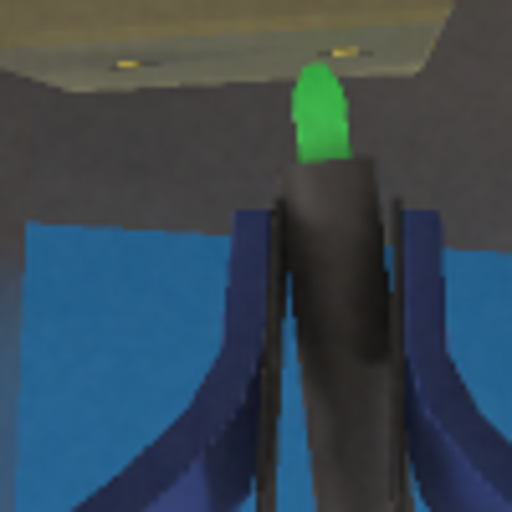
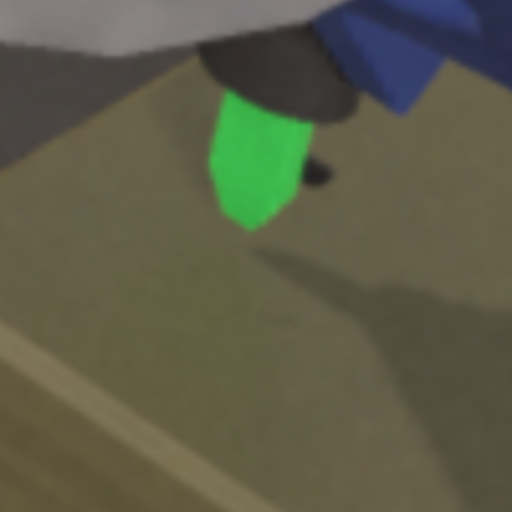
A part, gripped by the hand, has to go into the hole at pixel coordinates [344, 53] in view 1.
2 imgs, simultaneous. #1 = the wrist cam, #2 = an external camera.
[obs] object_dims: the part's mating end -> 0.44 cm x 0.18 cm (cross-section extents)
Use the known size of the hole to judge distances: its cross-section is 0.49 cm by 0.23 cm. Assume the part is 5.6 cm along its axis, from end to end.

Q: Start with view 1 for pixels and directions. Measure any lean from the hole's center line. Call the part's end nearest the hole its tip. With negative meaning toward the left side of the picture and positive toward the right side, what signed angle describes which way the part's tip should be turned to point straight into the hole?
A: +3.4°

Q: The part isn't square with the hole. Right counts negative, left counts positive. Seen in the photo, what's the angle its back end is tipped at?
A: -3.4°

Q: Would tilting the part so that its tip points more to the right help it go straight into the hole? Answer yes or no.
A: yes

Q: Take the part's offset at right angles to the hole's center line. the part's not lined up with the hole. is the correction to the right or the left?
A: to the right

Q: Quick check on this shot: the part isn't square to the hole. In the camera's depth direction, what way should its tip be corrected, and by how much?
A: Toward the camera, 1.9°

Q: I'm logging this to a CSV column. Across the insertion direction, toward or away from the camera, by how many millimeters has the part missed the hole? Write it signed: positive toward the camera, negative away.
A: 8.9

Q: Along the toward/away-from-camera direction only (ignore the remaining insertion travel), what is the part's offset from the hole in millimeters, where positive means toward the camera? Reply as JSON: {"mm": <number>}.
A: {"mm": 8.9}
